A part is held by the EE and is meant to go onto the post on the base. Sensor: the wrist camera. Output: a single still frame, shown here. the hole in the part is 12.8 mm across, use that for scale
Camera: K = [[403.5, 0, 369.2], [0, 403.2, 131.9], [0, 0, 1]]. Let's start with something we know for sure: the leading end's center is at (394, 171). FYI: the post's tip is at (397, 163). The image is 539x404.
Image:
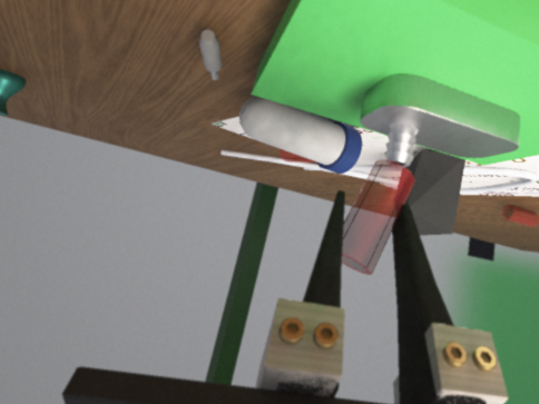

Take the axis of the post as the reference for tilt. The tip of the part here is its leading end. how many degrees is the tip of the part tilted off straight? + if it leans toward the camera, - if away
-14°
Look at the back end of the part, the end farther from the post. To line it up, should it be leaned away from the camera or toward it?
Away
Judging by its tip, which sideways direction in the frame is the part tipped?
Right
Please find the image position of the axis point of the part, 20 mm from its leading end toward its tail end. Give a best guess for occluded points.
(374, 213)
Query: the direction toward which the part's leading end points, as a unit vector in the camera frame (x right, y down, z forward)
[0.43, -0.77, 0.47]
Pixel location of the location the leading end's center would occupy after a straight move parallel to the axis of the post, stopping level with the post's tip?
(396, 164)
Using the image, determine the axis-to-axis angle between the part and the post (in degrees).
21
